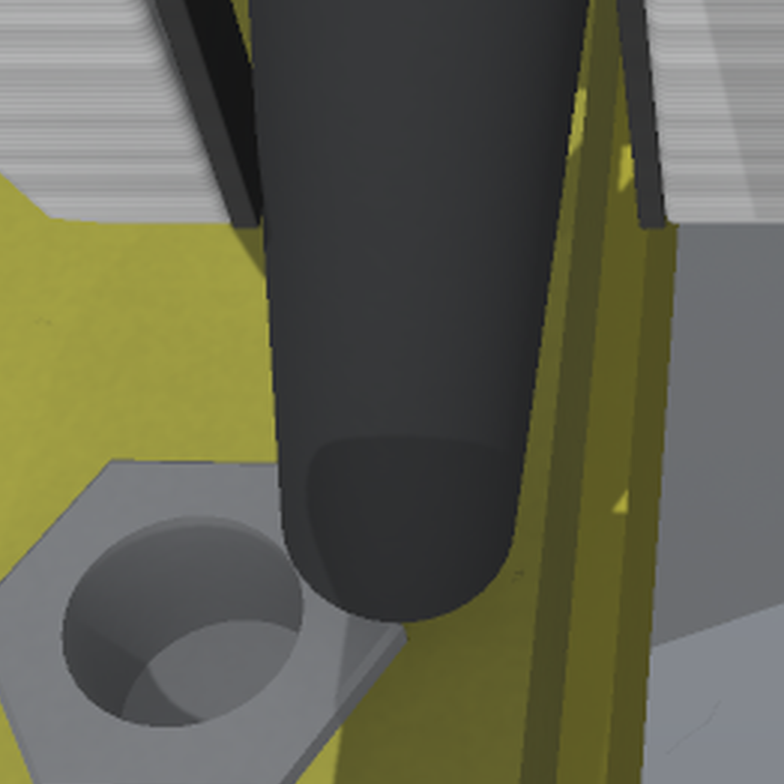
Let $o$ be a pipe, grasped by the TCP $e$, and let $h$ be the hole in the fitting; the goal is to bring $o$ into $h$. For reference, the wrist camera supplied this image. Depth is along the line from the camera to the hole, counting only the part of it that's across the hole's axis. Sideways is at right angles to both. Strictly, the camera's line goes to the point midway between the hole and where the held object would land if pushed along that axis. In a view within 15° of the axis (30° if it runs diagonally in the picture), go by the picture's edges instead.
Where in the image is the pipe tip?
[399, 516]
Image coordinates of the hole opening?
[183, 618]
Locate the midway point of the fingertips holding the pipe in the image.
[454, 185]
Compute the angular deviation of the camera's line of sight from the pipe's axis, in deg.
26°
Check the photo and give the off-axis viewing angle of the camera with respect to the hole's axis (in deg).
32°
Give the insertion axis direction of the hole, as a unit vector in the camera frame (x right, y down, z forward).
[0.00, 0.54, 0.84]
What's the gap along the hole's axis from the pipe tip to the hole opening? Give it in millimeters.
1.2 mm
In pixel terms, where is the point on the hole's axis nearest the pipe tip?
[177, 606]
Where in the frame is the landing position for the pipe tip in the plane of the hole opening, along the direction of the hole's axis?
[403, 529]
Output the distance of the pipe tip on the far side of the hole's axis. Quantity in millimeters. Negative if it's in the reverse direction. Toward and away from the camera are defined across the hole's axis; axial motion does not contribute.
0.3
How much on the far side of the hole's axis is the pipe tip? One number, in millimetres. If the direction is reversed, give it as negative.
0.3
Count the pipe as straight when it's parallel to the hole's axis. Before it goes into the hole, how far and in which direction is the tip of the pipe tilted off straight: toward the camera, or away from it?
8° away from the camera
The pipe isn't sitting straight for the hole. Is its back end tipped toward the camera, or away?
Toward
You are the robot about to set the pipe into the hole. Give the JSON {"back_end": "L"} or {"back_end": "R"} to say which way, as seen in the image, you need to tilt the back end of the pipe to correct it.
{"back_end": "L"}
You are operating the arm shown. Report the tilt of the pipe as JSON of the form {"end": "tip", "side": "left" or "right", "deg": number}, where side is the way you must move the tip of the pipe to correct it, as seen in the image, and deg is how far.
{"end": "tip", "side": "right", "deg": 7}
